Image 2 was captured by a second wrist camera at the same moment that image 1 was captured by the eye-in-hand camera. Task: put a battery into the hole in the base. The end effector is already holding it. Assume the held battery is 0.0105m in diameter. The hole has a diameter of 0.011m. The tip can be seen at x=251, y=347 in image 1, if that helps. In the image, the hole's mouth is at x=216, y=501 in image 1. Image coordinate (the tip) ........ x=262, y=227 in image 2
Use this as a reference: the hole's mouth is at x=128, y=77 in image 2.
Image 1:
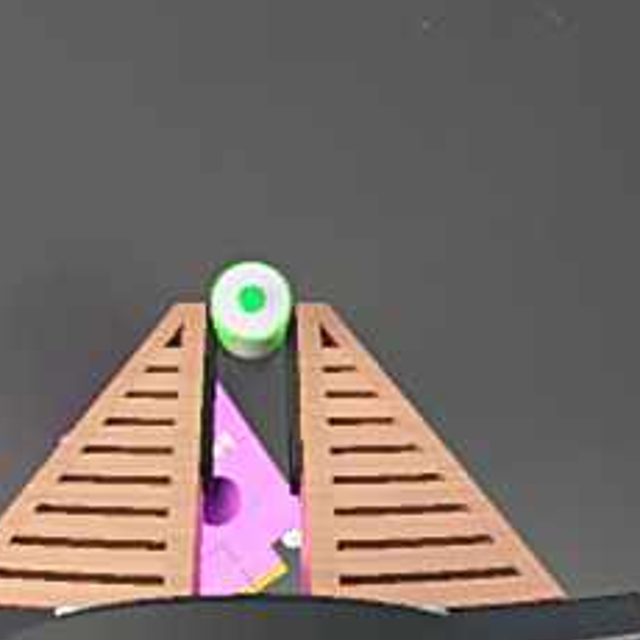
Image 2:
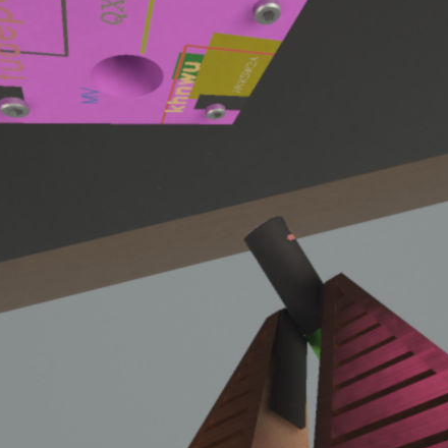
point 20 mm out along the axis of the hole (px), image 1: x=239, y=524
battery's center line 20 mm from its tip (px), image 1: x=251, y=330
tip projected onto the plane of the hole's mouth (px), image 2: x=238, y=137
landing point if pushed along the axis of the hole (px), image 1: x=224, y=342
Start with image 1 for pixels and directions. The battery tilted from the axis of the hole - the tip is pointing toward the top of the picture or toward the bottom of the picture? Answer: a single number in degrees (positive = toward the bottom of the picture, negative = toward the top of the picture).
11
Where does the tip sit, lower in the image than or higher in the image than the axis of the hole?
higher
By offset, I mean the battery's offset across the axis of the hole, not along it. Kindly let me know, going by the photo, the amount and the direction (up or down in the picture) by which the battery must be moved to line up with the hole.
Down, 32.7 mm
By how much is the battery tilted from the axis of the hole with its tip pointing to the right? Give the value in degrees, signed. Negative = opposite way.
14
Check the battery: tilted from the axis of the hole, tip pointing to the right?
yes
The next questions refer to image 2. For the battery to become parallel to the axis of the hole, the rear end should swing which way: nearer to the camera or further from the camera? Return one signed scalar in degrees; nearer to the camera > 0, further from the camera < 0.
1
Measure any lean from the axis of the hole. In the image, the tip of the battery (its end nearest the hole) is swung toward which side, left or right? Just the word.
left
